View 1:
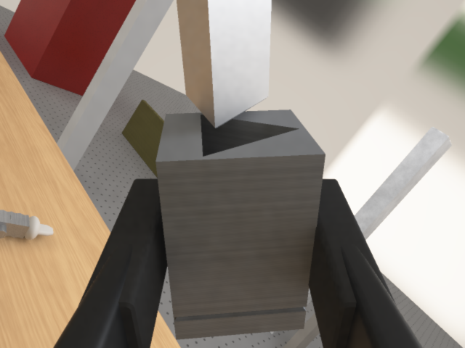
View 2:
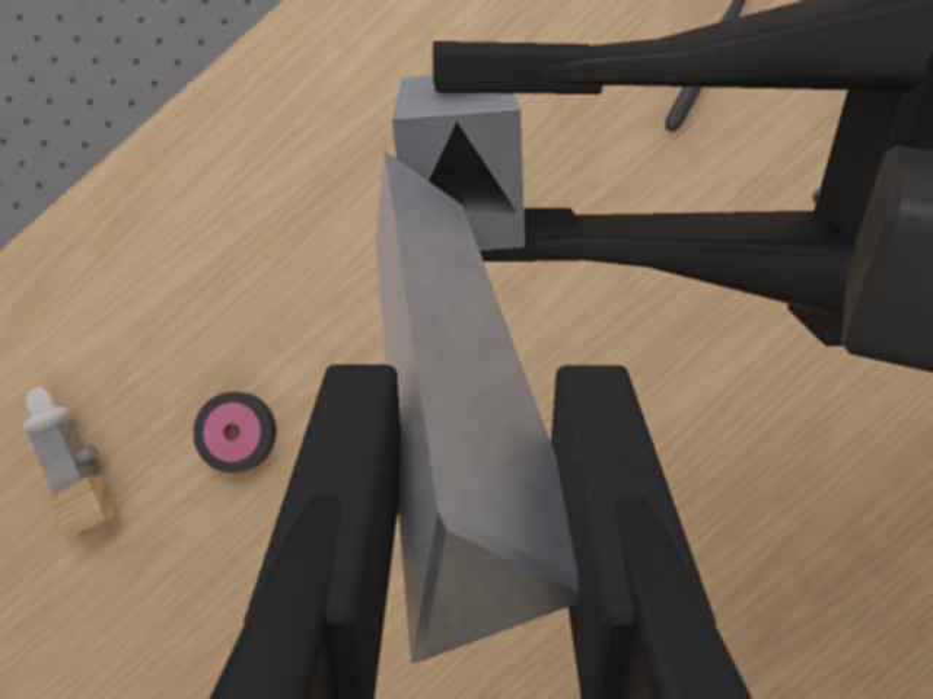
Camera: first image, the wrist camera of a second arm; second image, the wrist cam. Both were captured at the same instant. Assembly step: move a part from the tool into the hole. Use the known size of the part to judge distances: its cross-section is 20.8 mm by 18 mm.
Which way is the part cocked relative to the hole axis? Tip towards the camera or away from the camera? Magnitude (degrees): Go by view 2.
Towards, 1°
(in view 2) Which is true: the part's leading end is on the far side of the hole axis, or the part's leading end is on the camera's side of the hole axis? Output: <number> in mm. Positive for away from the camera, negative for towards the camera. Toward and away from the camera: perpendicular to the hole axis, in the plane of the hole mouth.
2.8
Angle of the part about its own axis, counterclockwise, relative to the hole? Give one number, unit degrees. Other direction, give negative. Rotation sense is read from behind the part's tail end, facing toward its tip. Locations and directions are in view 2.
18
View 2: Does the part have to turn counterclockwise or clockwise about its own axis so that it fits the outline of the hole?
Clockwise
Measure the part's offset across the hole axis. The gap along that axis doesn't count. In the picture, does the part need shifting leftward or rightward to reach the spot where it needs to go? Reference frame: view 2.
It needs shifting rightward.
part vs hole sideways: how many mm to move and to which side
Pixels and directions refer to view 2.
11.6 mm, right
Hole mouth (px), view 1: [234, 131]
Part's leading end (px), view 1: [223, 108]
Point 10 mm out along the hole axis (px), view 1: [234, 83]
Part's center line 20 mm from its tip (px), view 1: [219, 18]
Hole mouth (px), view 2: [461, 186]
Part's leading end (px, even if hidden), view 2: [407, 199]
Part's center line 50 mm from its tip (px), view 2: [429, 309]
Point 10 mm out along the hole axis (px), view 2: [462, 201]
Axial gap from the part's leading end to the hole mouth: 1.3 mm
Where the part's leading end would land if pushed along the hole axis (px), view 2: [407, 197]
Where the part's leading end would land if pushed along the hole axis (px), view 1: [223, 113]
